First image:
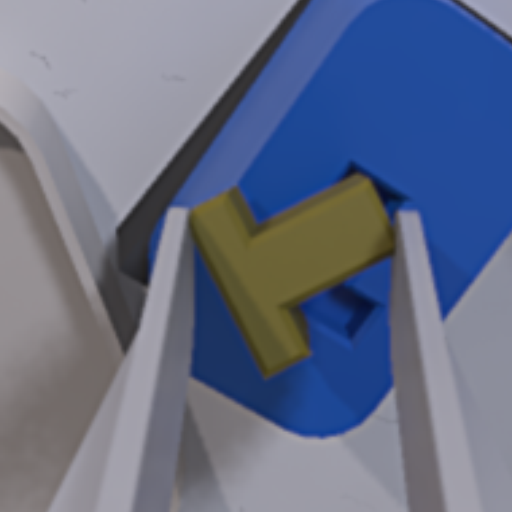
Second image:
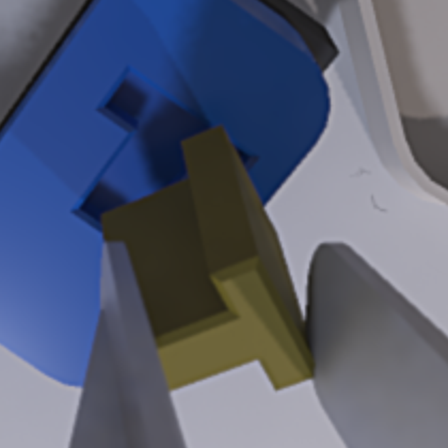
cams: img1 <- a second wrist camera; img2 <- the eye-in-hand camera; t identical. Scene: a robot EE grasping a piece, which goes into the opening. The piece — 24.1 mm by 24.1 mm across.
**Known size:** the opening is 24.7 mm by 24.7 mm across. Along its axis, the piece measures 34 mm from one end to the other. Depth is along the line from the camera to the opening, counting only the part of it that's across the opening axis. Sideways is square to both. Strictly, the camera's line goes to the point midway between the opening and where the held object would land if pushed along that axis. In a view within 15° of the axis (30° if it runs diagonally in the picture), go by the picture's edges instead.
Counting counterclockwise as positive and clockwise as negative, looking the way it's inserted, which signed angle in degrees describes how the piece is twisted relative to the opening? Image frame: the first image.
-29°
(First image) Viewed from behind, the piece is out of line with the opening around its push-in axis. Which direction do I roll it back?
Counterclockwise
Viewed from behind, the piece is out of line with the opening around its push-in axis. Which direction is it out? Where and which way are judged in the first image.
Clockwise
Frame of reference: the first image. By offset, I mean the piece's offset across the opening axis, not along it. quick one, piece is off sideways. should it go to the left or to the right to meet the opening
to the right
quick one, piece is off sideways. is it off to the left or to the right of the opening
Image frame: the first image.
to the left
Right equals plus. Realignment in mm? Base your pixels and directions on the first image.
4.1 mm
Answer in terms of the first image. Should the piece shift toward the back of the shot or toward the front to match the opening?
Toward the back
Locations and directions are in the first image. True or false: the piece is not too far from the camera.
True
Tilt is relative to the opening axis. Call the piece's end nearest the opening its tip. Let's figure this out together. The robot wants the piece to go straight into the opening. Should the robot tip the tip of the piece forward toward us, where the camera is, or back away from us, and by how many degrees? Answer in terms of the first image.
Forward toward us, 18 degrees.
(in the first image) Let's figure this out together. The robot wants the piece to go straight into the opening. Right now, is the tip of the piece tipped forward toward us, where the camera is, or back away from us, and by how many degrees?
Back away from us, 18 degrees.
